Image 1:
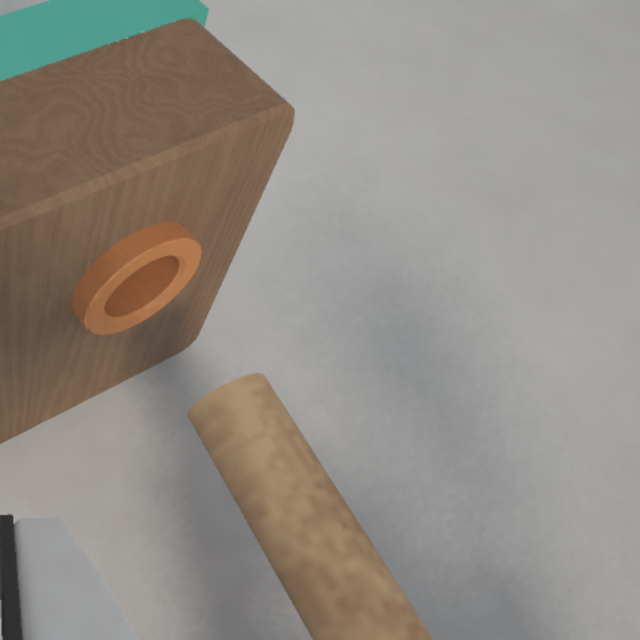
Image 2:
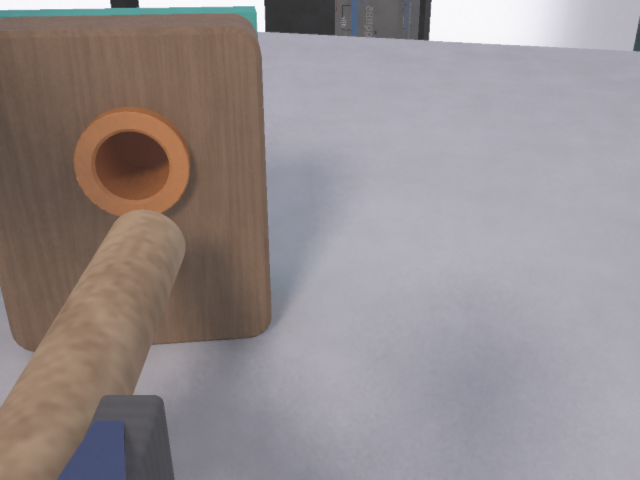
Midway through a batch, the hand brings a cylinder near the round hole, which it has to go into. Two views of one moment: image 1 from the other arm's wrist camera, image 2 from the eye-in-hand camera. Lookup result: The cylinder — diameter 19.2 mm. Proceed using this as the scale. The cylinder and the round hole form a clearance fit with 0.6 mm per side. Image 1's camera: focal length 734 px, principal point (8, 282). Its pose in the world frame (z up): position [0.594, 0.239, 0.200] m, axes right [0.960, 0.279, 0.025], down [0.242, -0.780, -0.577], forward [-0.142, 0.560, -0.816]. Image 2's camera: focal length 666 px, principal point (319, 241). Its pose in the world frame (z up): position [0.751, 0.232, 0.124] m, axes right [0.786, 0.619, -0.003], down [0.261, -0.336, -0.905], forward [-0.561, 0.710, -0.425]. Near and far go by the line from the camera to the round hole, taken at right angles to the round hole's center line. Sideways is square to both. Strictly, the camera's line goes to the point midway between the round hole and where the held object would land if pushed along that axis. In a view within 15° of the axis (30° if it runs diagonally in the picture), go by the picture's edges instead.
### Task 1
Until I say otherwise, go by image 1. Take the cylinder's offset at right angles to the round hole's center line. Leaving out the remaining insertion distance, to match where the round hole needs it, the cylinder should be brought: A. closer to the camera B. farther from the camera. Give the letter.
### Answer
A
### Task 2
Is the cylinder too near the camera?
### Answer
No
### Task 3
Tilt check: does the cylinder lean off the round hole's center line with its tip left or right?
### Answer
right
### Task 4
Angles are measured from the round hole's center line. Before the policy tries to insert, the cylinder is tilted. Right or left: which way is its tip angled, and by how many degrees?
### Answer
Right, 7 degrees
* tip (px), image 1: (225, 396)
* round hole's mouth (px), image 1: (144, 289)
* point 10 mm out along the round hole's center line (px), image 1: (170, 323)
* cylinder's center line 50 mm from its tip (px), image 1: (362, 623)
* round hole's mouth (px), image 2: (132, 167)
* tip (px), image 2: (147, 244)
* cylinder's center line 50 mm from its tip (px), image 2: (85, 371)
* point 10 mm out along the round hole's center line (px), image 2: (127, 179)
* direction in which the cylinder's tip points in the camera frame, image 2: [0.00, -0.47, 0.88]
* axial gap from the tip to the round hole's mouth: 26.8 mm
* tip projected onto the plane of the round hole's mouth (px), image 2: (157, 204)
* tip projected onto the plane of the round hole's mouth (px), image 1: (155, 307)
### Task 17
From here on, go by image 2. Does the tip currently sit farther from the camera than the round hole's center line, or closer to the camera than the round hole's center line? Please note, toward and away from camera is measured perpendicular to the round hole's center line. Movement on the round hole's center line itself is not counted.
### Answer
farther
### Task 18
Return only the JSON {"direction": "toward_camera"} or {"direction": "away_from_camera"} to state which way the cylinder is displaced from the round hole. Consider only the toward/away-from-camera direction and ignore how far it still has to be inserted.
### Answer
{"direction": "away_from_camera"}
